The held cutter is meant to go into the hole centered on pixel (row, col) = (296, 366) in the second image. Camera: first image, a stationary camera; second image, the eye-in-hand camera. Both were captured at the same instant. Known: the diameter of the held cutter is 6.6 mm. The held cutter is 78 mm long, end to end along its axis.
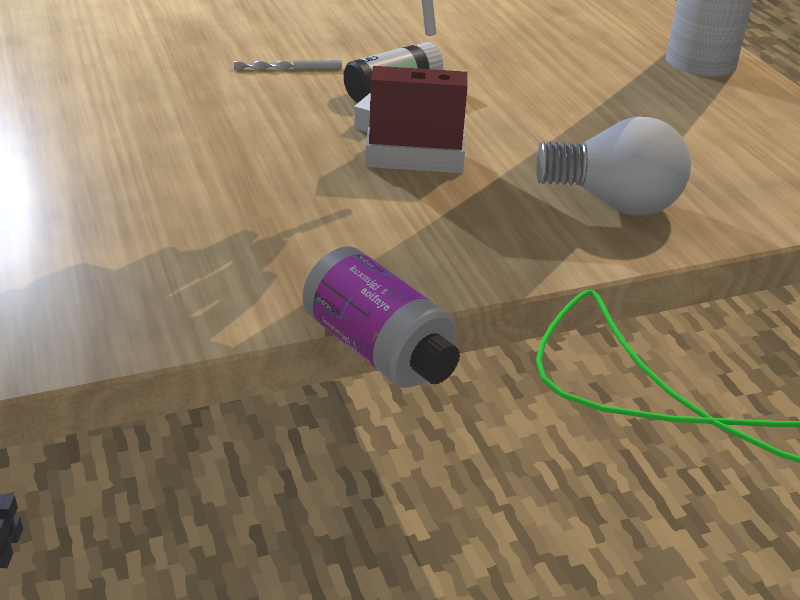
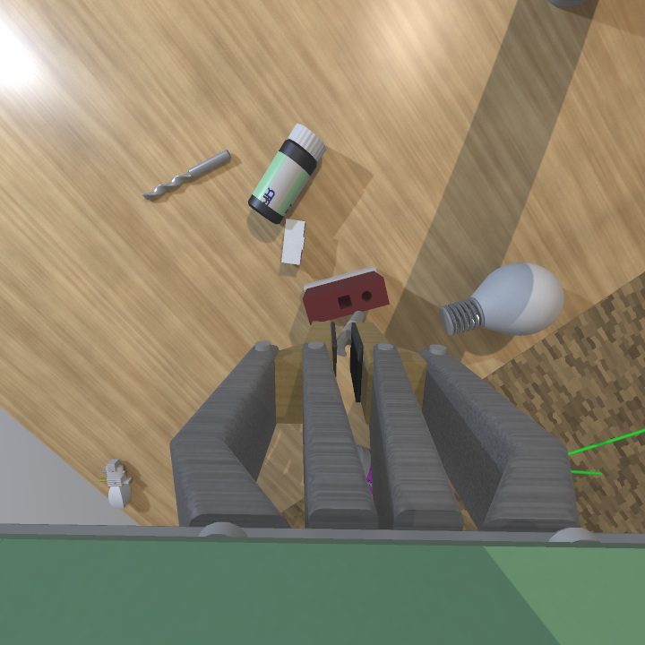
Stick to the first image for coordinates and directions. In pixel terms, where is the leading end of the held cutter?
(430, 34)
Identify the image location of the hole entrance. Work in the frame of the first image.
(444, 77)
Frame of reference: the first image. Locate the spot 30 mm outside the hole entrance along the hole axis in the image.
(447, 30)
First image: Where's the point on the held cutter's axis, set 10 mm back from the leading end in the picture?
(429, 17)
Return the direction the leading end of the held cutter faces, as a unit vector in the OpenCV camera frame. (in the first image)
[0.12, 0.87, 0.48]
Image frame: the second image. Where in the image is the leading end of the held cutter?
(358, 315)
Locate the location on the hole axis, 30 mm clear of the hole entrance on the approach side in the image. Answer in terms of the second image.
(373, 305)
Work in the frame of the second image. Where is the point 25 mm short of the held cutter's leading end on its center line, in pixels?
(354, 323)
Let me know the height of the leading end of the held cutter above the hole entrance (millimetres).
28.6
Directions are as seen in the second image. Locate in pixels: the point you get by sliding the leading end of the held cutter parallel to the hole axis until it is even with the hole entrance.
(354, 305)
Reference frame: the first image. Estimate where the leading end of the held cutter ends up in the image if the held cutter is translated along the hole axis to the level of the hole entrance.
(427, 79)
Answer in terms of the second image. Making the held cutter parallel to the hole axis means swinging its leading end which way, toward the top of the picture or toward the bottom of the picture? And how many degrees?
5 degrees up
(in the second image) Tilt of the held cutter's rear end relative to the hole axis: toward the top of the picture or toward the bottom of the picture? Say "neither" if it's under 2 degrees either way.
Up
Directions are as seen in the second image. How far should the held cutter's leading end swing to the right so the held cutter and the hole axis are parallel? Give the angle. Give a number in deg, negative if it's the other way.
-11
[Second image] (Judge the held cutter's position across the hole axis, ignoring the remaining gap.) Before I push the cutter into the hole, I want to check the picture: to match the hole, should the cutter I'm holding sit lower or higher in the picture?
higher
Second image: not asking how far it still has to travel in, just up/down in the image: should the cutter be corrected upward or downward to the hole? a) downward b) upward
b
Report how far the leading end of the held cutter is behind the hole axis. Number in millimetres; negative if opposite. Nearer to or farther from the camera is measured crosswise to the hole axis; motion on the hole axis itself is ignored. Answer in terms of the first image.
-4.4
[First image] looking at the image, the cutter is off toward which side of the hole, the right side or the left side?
the left side
